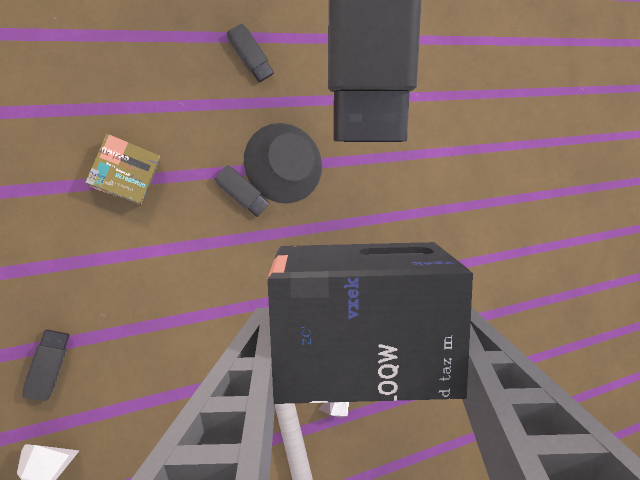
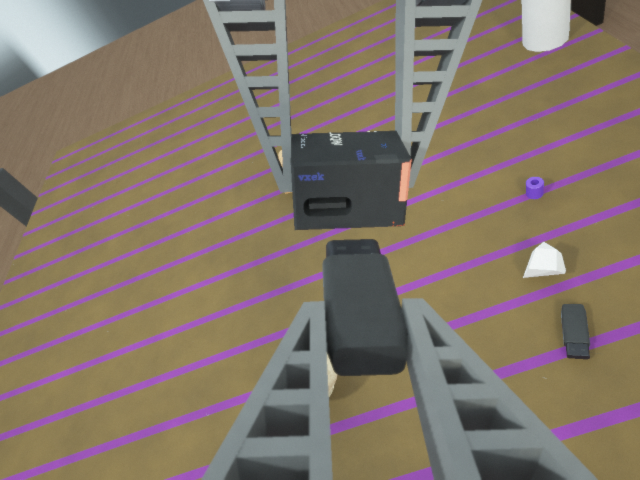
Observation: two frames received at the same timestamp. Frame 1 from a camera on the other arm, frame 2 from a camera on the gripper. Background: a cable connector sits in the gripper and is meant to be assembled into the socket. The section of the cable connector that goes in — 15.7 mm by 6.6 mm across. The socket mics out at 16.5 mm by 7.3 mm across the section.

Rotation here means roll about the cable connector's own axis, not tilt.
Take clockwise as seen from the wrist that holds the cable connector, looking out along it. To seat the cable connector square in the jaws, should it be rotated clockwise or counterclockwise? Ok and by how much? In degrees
0°
